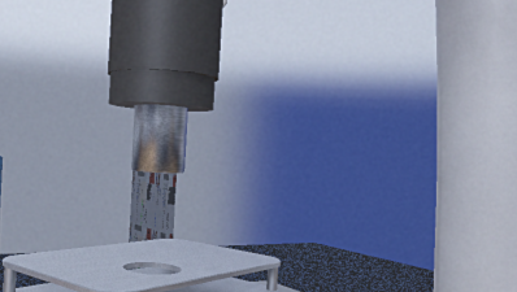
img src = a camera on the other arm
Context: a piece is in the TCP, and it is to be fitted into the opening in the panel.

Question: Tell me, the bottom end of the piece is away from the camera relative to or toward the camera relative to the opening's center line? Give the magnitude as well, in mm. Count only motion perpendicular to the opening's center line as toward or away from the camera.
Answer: Unclear from this view: somewhere between 7.0 mm toward and 4.0 mm away. I'd look again from closer, or from another side.
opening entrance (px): (152, 268)
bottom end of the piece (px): (157, 171)
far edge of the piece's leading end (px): (157, 170)
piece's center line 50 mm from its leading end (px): (164, 50)
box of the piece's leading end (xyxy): [132, 169, 183, 173]
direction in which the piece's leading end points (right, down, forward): [-0.06, 1.00, 0.02]
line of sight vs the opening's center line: 78.2 degrees
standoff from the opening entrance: 40.0 mm
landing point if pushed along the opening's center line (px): (152, 268)
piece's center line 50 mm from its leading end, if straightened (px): (164, 50)
